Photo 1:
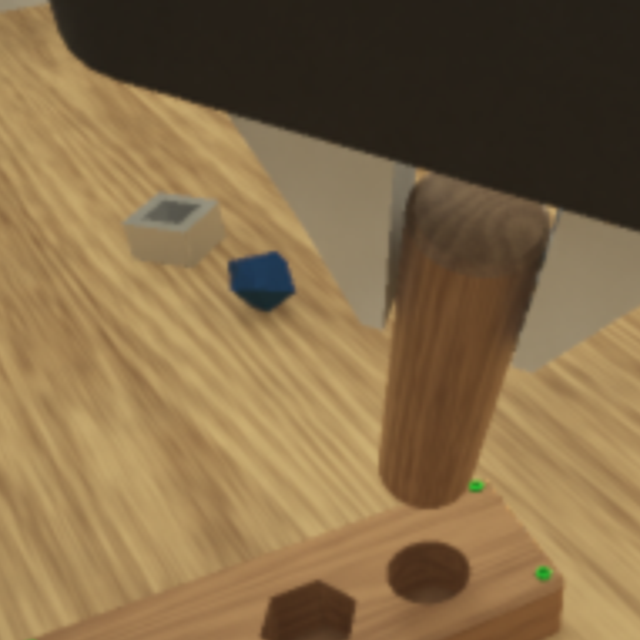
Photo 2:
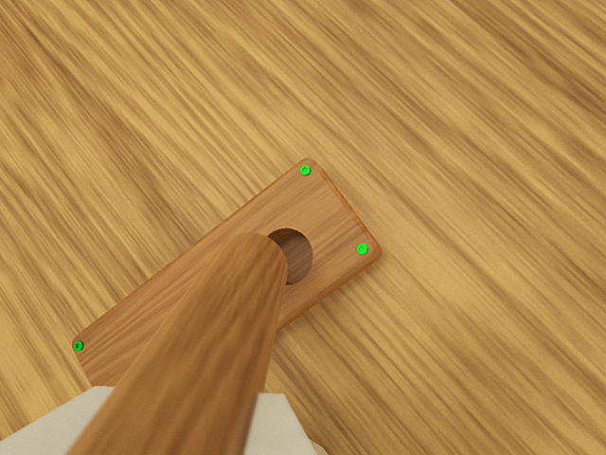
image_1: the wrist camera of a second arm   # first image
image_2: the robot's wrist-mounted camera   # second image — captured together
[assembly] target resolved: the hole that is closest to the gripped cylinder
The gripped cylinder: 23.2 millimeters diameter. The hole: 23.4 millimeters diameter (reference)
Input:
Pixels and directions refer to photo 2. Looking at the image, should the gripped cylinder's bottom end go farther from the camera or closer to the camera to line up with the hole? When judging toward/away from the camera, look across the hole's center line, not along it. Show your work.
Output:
Photo 2: tip at x=251, y=267, hole at x=285, y=256
Photo 1: tip at x=425, y=467, hole at x=428, y=571
Let g be the gap along the axis, d the offset away from photo 2's camera, and s the offset downward in photo 2
s ≈ 4.5 mm
In photo 2 it looks 10.2 mm out along the axis: 0.29 g + 0.96 d - 0.04 s = 10.2
In photo 1 it looks 25.0 mm out along the axis: 0.67 g + 0.21 d - 0.71 s = 25.0
Solving: g = 42.7 mm, d = -2.1 mm
=> Farther
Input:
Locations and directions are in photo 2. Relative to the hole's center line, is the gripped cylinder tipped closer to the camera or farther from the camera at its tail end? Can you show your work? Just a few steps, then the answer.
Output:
Tip at x=251, y=267
50 mm back along its center line: x=213, y=351
If it were straight, that would be at x=160, y=264
The difference has a component of 49.8 px closer to the camera
At about 4.47 px/mm, that's 49.8 / 4.47 = 11.1 mm
Its tail end leans asin(11.1 / 50) = 13° that way, so its tip points farther from the camera
=> Closer
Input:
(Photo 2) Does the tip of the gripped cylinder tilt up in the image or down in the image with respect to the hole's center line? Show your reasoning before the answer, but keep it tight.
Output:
Tip at x=251, y=267
50 mm back along its center line: x=213, y=351
If it were straight, that would be at x=160, y=264
The difference has a component of 83.9 px down in the image
At about 5.01 px/mm, that's 83.9 / 5.01 = 16.7 mm
Its tail end leans asin(16.7 / 50) = 20° that way, so its tip points up in the image
=> Up
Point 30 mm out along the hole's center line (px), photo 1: x=423, y=493
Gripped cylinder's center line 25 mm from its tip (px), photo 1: x=436, y=418
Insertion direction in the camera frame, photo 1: [0.01, 0.75, 0.67]
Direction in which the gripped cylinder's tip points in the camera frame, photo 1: [-0.14, 0.44, 0.89]
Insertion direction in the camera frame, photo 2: [0.24, 0.10, 0.97]
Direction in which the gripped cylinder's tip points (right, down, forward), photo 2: [0.03, -0.26, 0.97]
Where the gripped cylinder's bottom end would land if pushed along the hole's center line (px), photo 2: x=290, y=268
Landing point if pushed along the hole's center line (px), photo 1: x=432, y=585
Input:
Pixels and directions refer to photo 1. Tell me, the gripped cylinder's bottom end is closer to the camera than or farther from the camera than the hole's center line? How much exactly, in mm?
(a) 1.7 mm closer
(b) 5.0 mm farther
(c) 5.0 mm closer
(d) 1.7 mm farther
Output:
c
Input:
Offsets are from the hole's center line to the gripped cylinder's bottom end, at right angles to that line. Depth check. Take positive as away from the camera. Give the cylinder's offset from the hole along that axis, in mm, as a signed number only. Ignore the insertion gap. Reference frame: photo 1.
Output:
-5.0
